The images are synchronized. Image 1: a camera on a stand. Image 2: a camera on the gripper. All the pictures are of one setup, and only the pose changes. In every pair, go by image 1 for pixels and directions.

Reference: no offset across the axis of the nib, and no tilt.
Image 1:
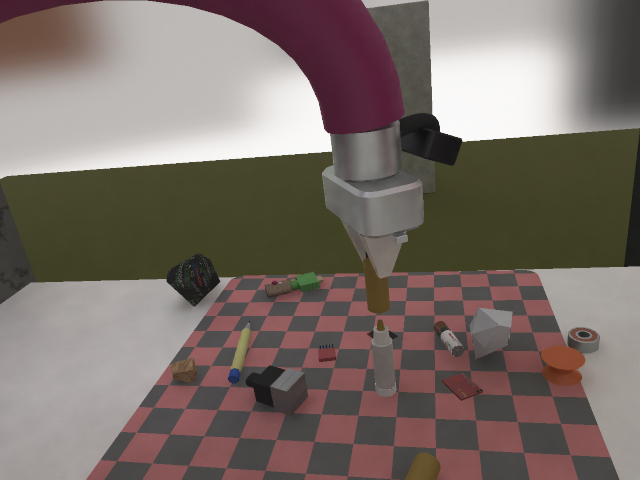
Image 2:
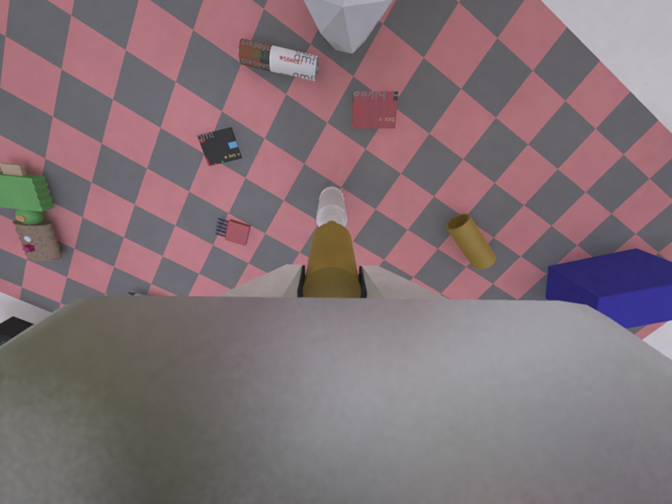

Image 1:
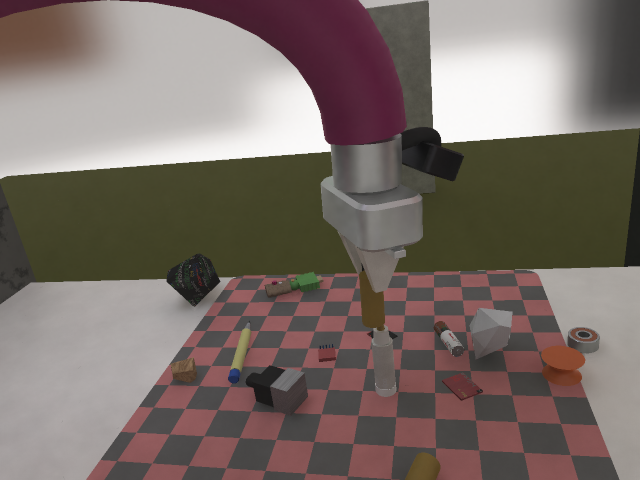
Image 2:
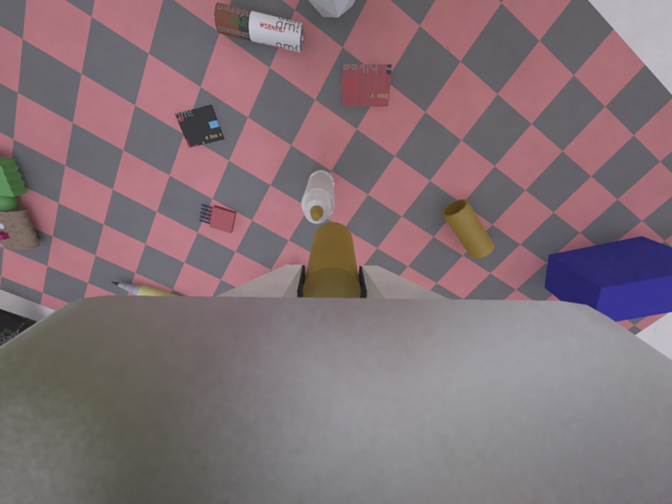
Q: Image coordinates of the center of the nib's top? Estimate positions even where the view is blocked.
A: [380, 320]

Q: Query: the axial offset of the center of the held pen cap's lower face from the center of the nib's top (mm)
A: 6.8 mm

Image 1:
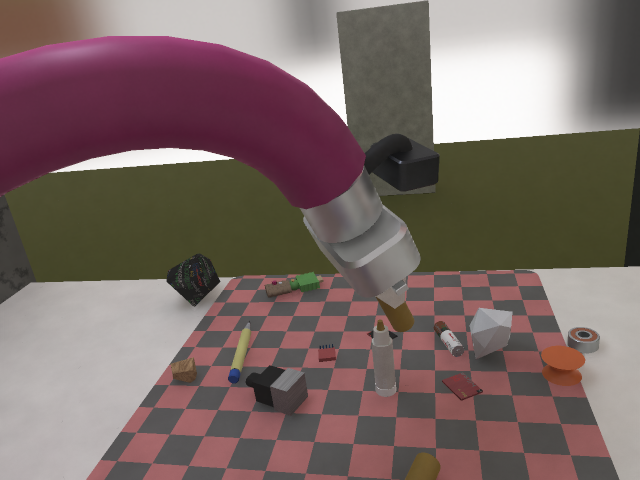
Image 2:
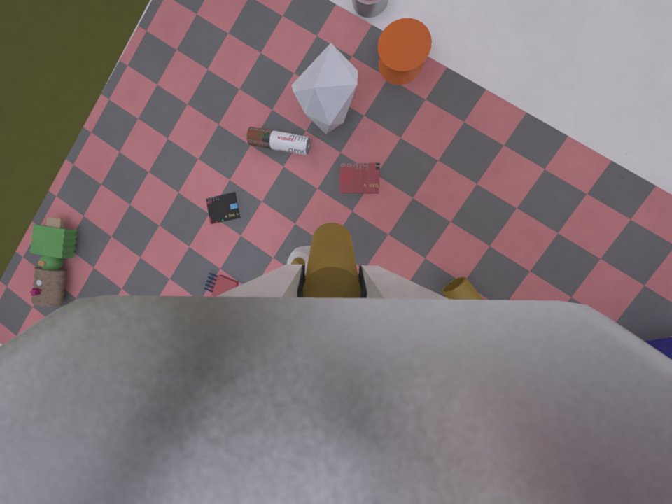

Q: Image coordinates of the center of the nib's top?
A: [380, 320]

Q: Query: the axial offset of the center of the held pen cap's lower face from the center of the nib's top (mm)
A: 4.2 mm
